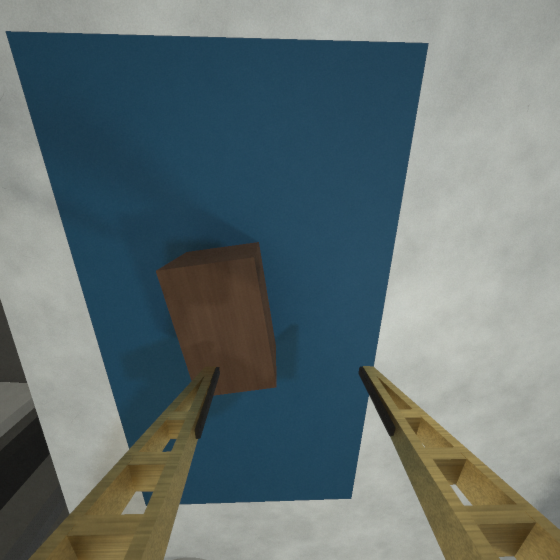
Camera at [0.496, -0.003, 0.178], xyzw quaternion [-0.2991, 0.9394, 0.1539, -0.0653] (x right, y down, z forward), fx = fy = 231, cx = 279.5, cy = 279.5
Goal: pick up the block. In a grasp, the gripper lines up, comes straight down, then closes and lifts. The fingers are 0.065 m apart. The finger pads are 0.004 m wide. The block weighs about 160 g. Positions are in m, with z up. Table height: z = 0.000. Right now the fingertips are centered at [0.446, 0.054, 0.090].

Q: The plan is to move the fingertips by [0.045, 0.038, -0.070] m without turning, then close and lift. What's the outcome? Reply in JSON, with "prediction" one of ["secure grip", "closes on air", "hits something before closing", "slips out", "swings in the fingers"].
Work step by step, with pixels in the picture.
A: Open fingertips: [161, 312] and [249, 312]
Their height above the table: 0.020 m
Way in: a finger hits the block at [247, 336].
Answer: {"prediction": "hits something before closing"}

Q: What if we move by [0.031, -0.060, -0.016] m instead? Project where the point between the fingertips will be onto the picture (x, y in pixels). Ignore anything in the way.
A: [311, 219]

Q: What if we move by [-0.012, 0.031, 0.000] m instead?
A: [272, 421]

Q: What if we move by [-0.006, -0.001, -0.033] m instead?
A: [294, 335]

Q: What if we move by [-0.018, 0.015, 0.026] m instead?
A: [307, 463]
